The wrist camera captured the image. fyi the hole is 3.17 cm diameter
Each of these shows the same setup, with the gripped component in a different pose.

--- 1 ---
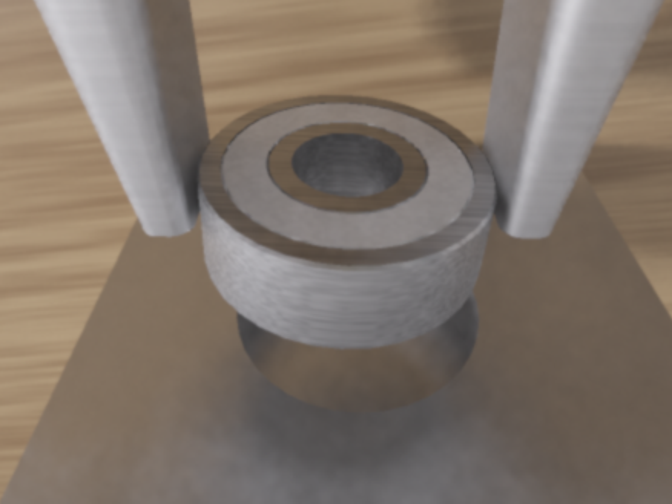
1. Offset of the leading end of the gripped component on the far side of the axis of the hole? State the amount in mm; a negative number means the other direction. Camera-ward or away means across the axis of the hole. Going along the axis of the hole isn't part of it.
-3
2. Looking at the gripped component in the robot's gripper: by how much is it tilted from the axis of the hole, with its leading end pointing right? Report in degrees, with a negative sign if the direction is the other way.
-3
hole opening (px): (356, 301)

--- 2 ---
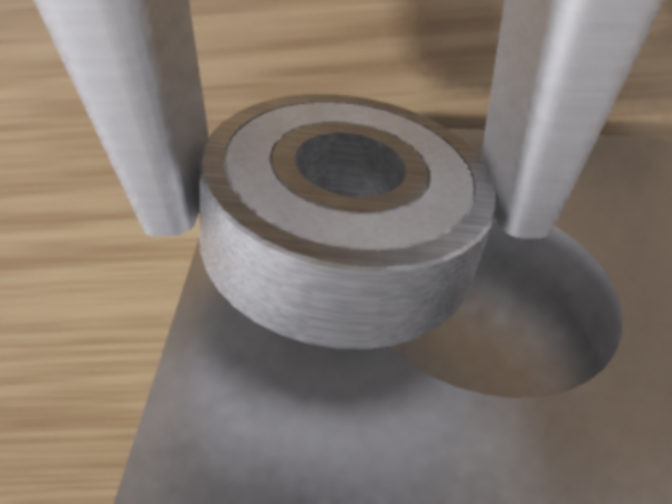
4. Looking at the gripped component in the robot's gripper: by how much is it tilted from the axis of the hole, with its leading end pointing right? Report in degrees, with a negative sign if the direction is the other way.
-5
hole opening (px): (480, 277)

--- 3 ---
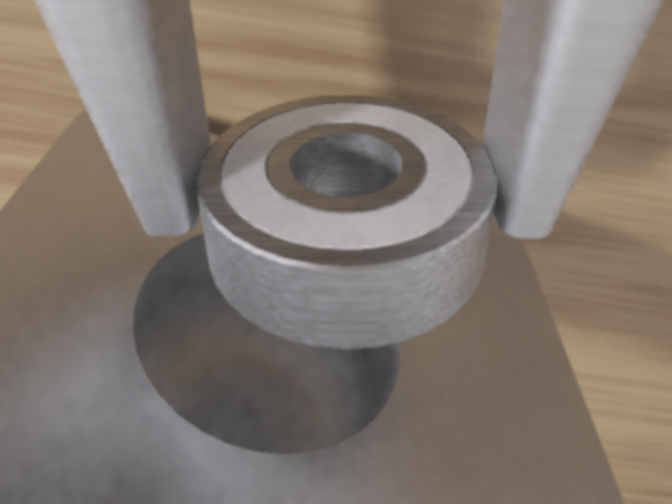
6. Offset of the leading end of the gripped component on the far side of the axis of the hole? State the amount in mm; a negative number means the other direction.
5
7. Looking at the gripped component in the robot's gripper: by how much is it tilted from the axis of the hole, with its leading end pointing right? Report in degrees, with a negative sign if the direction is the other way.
17
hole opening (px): (273, 318)

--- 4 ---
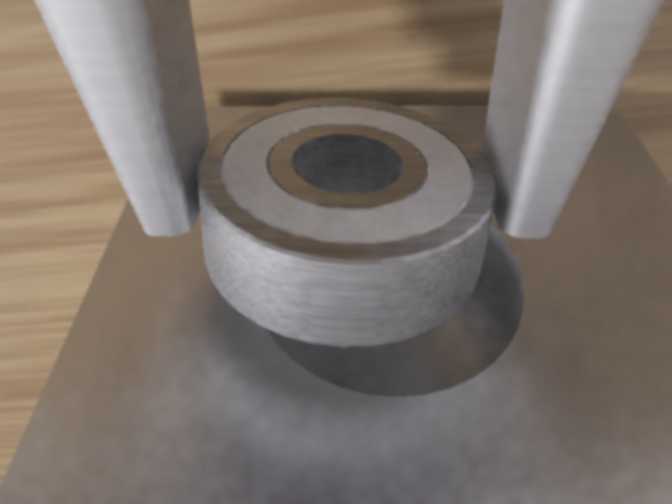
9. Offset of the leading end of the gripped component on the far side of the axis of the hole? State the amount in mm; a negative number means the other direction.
1
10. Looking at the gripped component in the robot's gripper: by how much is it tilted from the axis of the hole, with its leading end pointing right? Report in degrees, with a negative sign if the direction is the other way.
-3
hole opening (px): (386, 269)

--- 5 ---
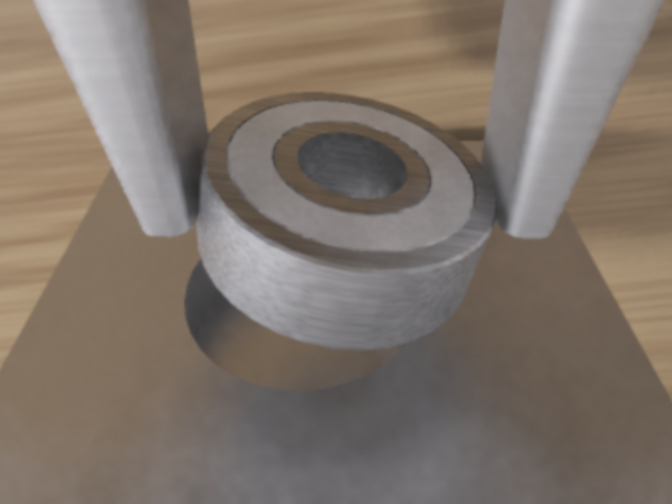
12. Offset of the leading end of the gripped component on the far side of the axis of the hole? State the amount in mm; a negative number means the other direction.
-5
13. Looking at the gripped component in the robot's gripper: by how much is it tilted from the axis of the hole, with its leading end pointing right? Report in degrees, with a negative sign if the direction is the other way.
-10
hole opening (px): (304, 283)

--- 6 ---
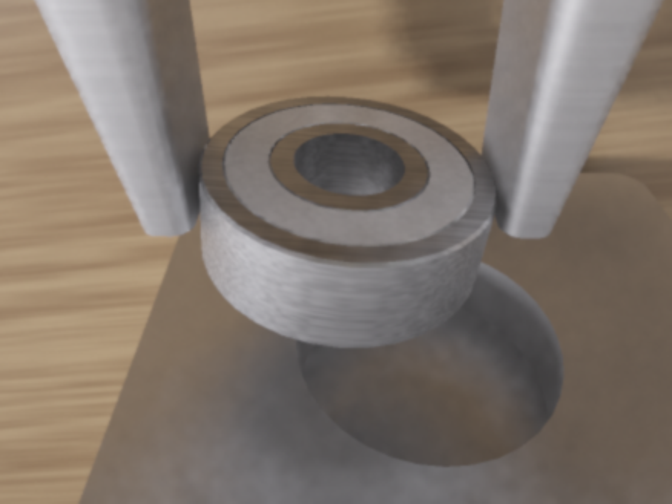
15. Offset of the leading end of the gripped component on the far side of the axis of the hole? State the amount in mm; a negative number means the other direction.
2
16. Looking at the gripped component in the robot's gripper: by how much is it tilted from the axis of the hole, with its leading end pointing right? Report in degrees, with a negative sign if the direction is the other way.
-5
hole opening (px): (426, 335)

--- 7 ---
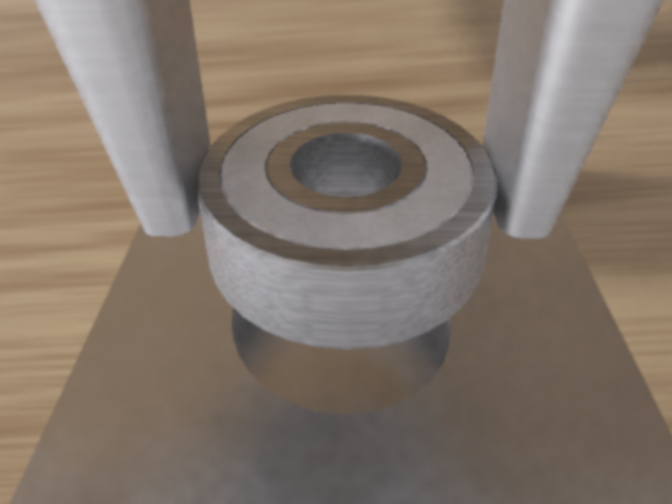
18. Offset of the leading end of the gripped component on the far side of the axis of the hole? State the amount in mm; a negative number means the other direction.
-7
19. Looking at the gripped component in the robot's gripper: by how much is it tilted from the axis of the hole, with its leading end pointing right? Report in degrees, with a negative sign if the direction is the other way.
3
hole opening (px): (341, 312)

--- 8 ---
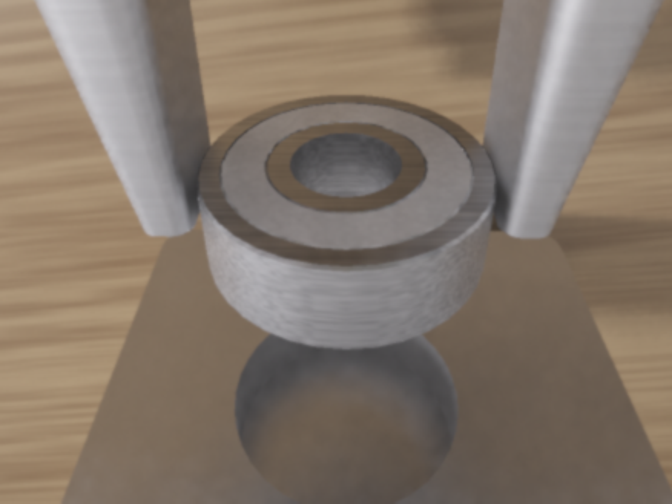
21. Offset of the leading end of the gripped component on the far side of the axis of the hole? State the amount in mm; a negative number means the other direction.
0
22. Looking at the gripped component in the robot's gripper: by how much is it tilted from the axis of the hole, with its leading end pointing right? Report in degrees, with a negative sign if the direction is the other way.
0
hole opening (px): (345, 393)
